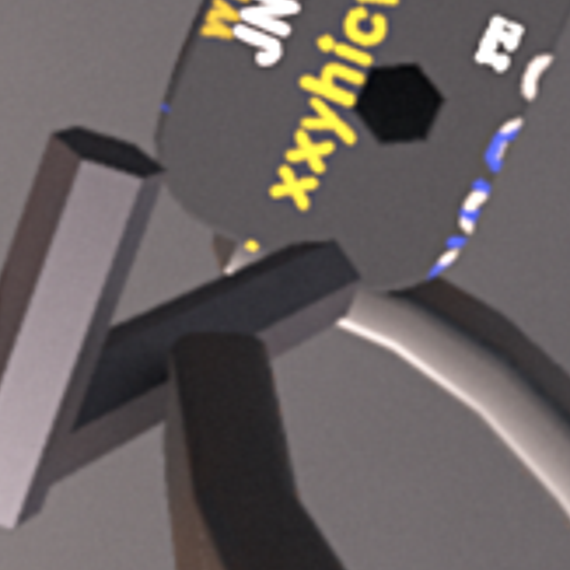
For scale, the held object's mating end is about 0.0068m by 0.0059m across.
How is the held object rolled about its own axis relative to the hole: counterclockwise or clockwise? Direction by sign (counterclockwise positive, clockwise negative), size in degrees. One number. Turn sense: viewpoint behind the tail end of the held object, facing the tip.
3
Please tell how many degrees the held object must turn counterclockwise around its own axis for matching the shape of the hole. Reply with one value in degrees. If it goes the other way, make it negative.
-3
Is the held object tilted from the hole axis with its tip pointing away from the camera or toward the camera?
away
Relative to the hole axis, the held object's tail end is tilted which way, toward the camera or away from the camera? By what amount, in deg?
toward, 8°
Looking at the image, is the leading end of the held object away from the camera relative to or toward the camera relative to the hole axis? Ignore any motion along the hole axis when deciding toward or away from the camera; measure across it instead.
away
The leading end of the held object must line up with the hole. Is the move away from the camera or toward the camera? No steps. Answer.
toward
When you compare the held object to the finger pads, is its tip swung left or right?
right
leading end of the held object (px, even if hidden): (321, 278)
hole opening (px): (398, 102)
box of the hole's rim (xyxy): [355, 63, 442, 142]
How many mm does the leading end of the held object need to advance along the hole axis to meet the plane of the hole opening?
Unclear when looking along the axis: about 3 to 24 mm. A side view would settle it.
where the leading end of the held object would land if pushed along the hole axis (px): (325, 195)
